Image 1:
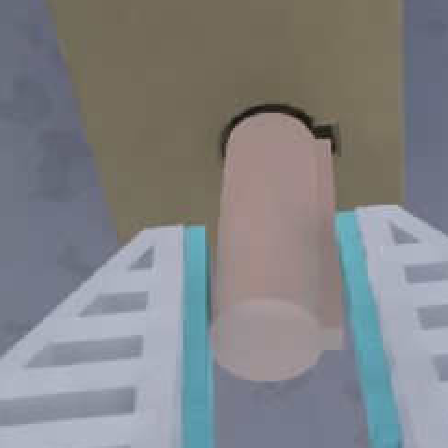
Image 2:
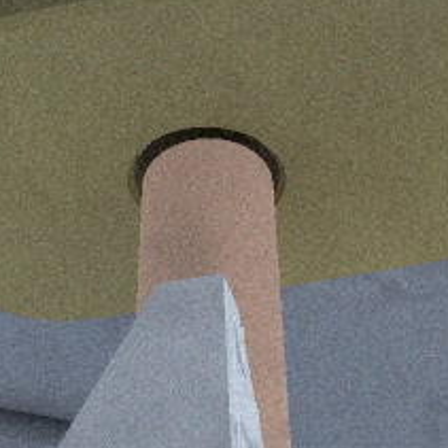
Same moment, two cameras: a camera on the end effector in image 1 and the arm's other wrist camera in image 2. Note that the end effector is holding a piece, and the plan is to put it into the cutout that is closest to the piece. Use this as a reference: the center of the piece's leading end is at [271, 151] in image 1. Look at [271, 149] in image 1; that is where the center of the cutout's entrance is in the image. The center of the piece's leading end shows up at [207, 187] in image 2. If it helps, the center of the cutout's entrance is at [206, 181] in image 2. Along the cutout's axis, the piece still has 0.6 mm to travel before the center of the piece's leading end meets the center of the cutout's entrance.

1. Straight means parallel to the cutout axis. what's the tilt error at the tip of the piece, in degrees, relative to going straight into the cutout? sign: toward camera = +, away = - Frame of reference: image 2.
-5°

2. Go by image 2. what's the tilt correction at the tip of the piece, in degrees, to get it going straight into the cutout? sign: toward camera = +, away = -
+5°

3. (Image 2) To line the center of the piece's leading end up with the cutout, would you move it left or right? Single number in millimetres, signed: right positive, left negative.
-0.1

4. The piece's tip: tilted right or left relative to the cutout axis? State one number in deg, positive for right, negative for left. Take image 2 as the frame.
-1

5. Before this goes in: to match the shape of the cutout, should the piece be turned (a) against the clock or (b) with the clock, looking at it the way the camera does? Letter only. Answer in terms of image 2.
a

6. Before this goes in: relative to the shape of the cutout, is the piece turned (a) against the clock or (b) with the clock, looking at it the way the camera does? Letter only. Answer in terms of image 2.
b
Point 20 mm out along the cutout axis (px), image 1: [283, 262]
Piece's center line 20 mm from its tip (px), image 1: [268, 260]
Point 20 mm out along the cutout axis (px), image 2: [201, 426]
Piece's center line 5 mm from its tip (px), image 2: [208, 237]
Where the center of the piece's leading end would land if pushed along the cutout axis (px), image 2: [207, 180]
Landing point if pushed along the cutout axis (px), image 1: [271, 148]
